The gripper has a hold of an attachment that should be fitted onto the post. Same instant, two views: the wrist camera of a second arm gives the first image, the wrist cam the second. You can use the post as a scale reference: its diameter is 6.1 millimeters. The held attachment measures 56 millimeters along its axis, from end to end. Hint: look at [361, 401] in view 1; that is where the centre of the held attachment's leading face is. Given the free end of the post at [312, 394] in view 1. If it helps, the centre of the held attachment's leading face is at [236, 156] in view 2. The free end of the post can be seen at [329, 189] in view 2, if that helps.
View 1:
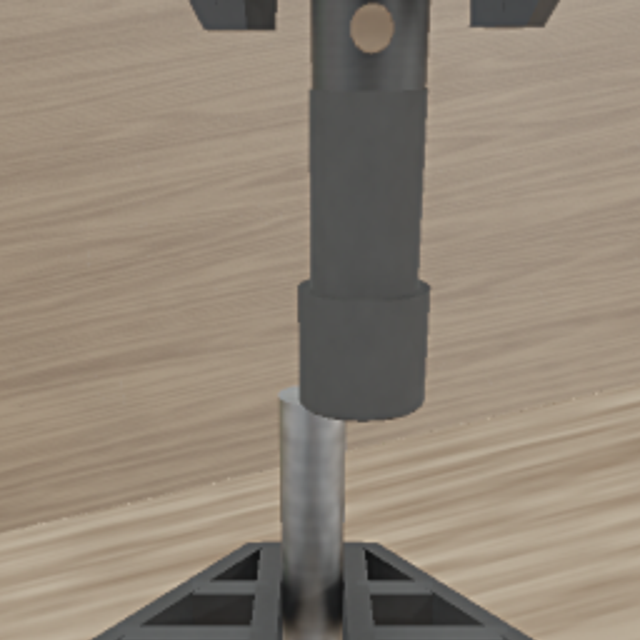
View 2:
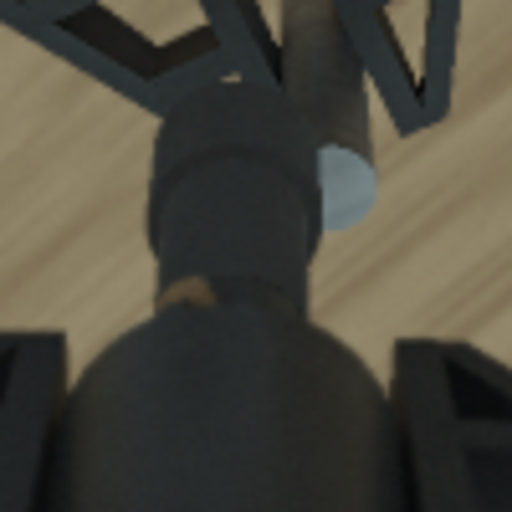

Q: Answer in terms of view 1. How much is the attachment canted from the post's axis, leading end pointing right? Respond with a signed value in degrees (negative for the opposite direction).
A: 0

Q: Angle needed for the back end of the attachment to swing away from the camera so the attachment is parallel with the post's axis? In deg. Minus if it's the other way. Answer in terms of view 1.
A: +1

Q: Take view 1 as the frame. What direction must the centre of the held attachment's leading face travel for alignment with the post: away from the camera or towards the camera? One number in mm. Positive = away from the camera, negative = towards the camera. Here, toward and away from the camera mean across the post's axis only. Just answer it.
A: +5

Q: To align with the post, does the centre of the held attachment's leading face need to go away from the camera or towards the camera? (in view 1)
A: Away
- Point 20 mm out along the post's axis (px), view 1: [312, 148]
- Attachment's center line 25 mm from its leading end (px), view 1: [369, 62]
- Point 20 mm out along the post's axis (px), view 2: [340, 353]
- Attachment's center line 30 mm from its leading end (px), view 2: [228, 413]
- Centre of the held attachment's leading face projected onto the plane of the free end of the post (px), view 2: [236, 149]
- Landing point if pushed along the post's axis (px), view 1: [361, 413]
